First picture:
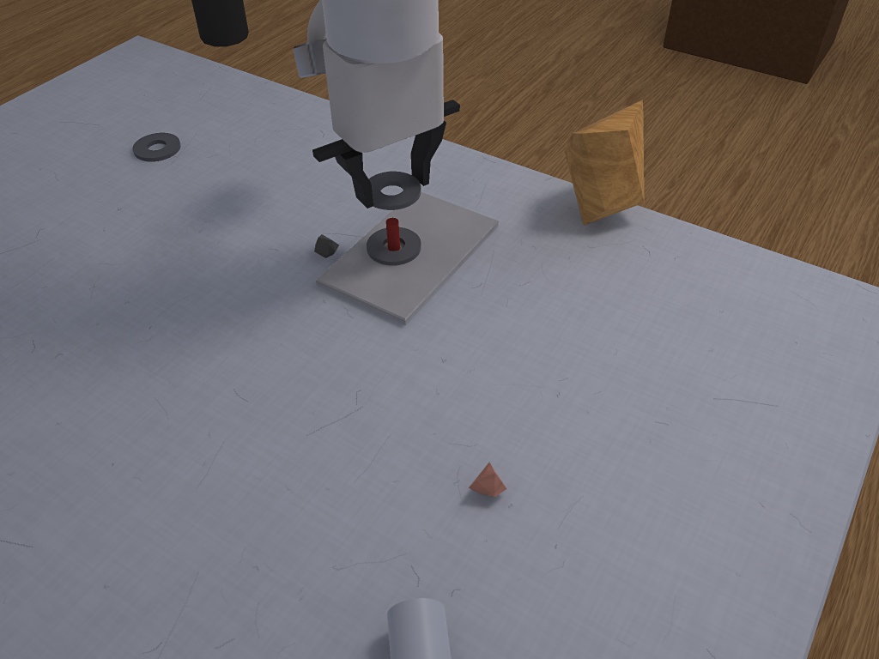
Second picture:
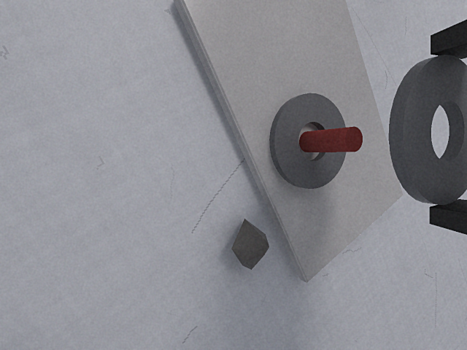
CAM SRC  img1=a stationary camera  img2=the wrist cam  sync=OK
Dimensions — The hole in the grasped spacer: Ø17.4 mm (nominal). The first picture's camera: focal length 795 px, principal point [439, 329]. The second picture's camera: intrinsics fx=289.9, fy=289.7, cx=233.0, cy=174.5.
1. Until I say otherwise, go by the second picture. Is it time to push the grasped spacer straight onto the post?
Yes. It's lined up and straight, so guide it straight on.
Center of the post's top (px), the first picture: [392, 221]
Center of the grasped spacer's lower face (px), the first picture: [392, 192]
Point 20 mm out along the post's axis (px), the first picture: [390, 199]
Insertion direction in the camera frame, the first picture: [0.01, 0.70, 0.71]
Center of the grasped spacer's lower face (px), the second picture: [433, 132]
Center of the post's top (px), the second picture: [354, 139]
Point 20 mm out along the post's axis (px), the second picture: [406, 136]
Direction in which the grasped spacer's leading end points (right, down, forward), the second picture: [-0.46, -0.06, 0.88]
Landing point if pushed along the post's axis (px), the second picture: [356, 137]
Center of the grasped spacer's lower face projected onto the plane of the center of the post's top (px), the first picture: [394, 222]
